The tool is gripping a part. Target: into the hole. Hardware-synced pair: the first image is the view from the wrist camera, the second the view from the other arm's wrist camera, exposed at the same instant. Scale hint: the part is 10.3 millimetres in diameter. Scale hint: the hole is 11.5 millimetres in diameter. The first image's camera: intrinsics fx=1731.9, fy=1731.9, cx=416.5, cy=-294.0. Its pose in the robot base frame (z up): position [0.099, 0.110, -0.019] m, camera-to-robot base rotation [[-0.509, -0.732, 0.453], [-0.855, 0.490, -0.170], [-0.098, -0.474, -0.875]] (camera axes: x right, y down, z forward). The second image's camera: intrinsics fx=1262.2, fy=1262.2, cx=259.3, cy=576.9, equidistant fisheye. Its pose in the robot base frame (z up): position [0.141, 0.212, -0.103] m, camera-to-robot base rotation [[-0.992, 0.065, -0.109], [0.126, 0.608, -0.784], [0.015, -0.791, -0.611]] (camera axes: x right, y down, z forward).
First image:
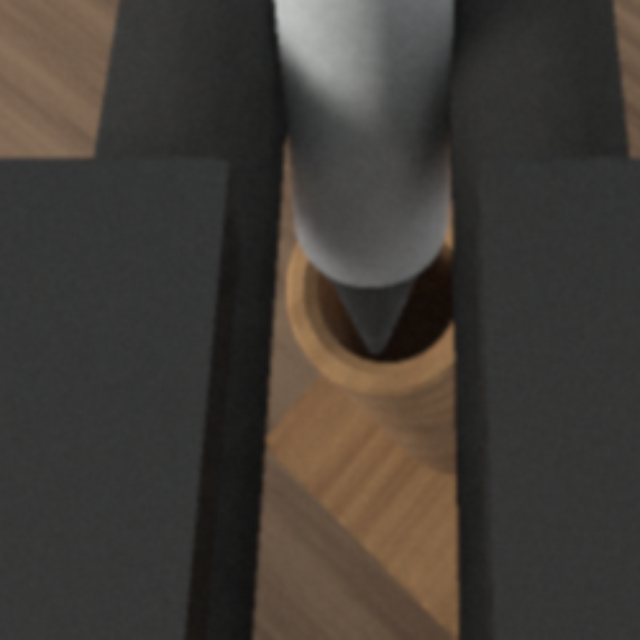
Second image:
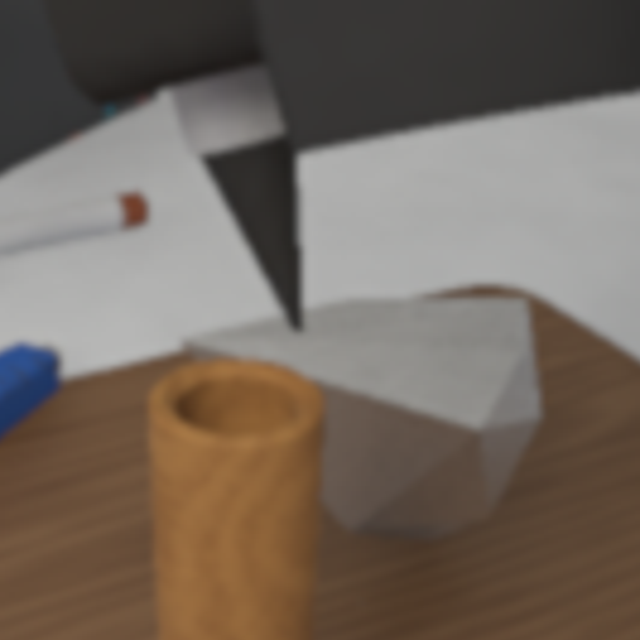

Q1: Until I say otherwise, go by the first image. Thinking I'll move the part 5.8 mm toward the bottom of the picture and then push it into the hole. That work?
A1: No. That move goes the wrong way. Tilt the part's top 5° to the left and 20° toward the bottom of the picture, pivoting on its lower end. Shift the part 5.8 mm toward the top of the picture. Then push it straight in.

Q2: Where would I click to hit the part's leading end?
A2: [375, 347]

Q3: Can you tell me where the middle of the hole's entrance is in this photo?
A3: [387, 285]

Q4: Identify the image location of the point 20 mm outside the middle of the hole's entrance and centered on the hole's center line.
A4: [354, 232]

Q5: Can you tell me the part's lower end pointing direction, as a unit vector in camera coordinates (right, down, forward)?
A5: [0.00, 0.75, 0.67]

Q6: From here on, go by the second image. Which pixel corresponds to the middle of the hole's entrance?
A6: [237, 397]

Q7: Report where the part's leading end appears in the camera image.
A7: [298, 330]

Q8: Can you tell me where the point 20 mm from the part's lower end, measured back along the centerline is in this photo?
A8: [238, 110]

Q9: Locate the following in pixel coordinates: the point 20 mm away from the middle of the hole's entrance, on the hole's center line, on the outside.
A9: [238, 193]

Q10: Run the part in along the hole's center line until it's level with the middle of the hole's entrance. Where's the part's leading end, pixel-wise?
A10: [296, 409]

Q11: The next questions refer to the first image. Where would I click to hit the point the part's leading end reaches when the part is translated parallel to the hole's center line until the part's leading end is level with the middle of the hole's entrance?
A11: [388, 362]

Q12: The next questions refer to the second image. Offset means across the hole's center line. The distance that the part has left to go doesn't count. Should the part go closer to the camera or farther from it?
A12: Farther

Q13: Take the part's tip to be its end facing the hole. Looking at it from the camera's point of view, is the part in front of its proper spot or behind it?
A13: front

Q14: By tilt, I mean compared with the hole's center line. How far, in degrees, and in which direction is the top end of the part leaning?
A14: 16° to the left

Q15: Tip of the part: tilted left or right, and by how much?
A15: Right by 16°
